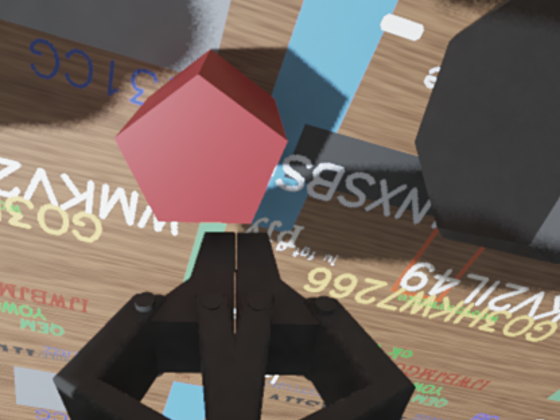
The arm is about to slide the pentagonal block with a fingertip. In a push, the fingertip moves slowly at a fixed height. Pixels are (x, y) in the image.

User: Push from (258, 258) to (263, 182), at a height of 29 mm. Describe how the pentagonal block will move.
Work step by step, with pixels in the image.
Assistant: In the image, it goes mostly up.
The center of mass is at (207, 137). Projected to the push's height, it's at (203, 154).
The push's line passes right of the center of mass.
Pushing up, right of the center of mass, turns it counterclockwise.
Answer: It slides, and turns counterclockwise by about 25° (seen from above).
